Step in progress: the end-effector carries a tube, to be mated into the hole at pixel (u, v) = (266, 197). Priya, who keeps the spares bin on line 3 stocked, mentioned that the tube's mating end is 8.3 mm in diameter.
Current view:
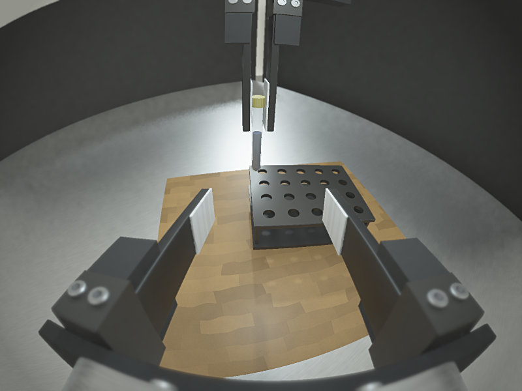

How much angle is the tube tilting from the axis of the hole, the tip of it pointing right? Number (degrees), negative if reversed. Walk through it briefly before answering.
Tip at (255, 170)
50 mm back along its center line: (257, 115)
If it were straight, that would be at (257, 115)
The difference has a component of 0.0 px left
At about 1.35 px/mm, that's 0.0 / 1.35 = 0.0 mm
Its top leans asin(0.0 / 50) = 0° that way
=> 0
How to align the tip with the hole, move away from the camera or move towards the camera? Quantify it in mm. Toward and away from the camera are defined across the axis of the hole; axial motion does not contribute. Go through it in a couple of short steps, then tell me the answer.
Tip at (255, 170), hole at (266, 197)
Gap along the axis ≈ 28.5 mm
Pushed straight in, it lands at (255, 196)
Its miss has a component of 0.7 px away from the camera
Scale that way ≈ 0.69 px/mm
Offset = 0.7 / 0.69 = 1.0 mm
=> towards, 1.0 mm
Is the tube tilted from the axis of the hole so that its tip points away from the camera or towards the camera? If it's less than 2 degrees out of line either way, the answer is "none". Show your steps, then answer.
If it were straight, the tube would be seen about 57° from end-on
It's seen about 57° from end-on
Its top leans 57 - 57 = 0°
=> none
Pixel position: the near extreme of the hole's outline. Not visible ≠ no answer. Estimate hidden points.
(266, 201)
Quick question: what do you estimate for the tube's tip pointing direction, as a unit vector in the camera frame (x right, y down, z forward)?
[-0.04, 0.77, 0.64]
